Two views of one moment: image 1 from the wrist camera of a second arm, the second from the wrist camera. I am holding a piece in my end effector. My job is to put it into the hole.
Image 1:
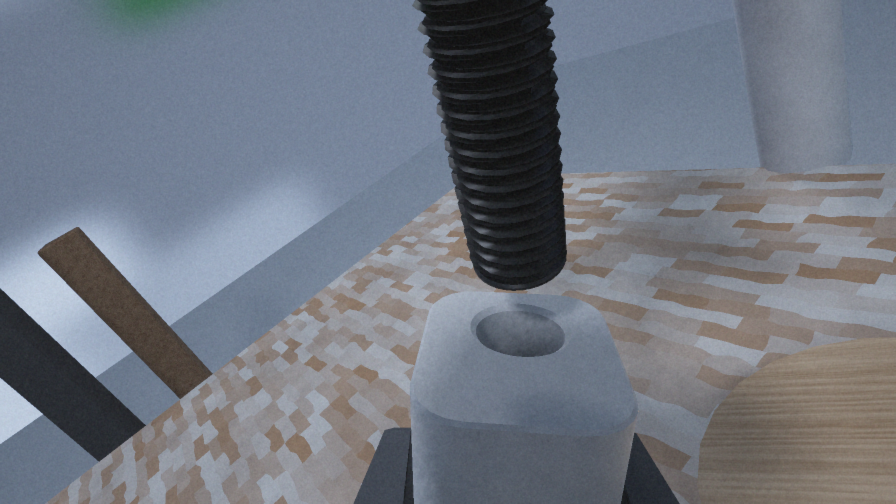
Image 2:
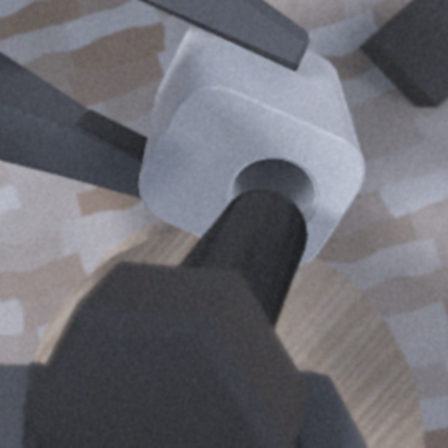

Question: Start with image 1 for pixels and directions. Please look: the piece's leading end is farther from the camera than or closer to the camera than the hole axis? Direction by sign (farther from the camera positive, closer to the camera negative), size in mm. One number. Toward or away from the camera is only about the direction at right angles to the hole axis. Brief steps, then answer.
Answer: Image 1: leading end at (519, 259), hole at (520, 327)
Image 2: leading end at (265, 227), hole at (273, 196)
Let g be the gap along the axis, d the offset away from image 1's camera, and s the offset to the right in image 1
s ≈ -0.7 mm
In image 1 it looks 8.3 mm out along the axis: 0.86 g + 0.52 d = 8.3
In image 2 it looks -1.5 mm across the axis (right is positive): 0.82 d - 0.58 s = -1.5
Solving: g = 11.1 mm, d = -2.3 mm
Answer: -2.3
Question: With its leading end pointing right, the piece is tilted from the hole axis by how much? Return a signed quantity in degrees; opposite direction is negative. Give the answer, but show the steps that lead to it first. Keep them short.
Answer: Leading end at (519, 259)
20 mm back along its center line: (497, 108)
If it were straight, that would be at (529, 90)
The difference has a component of 28.8 px left
At about 9.72 px/mm, that's 28.8 / 9.72 = 3.0 mm
Its back end leans asin(3.0 / 20) = 9° that way, so its leading end points right
Answer: 9
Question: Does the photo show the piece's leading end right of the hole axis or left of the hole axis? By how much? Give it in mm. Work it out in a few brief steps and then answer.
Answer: Leading end at (519, 259), hole at (520, 327)
Gap along the axis ≈ 11.1 mm
Pushed straight in, it lands at (514, 336)
Its miss has a component of 5.5 px left
Scale that way ≈ 7.48 px/mm
Offset = 5.5 / 7.48 = 0.7 mm
Answer: Left, 0.7 mm
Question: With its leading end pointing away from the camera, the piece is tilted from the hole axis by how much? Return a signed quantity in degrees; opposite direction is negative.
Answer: 19
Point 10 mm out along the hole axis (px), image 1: (524, 261)
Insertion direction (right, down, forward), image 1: [0.00, 0.92, 0.38]
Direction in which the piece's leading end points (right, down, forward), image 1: [0.20, 0.76, 0.63]
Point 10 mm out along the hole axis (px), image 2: (276, 234)
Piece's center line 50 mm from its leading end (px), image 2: (162, 404)
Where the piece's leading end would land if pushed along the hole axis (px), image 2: (262, 185)
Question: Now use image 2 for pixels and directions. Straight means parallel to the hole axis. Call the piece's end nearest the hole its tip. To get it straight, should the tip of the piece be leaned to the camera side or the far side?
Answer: Lean it 18° to the camera side.
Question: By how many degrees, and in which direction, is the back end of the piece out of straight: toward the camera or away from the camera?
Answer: 18°, toward the camera
